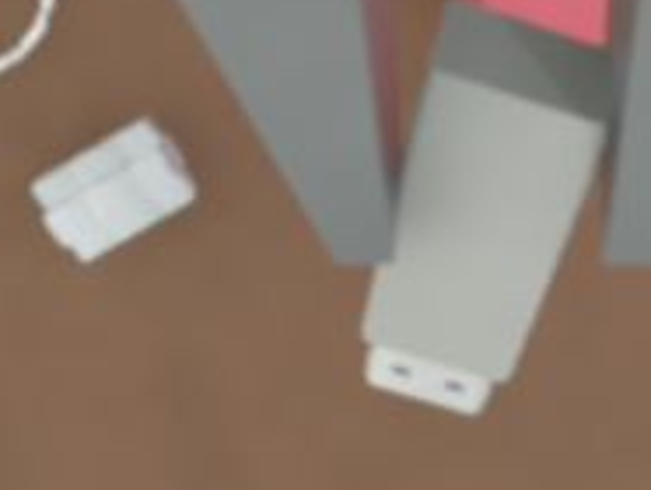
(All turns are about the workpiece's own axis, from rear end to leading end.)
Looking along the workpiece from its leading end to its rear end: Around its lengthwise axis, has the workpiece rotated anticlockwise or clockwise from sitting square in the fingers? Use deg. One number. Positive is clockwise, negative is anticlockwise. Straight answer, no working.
-11
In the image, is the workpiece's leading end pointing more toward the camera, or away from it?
away
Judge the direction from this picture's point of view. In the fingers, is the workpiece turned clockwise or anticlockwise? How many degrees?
11° clockwise
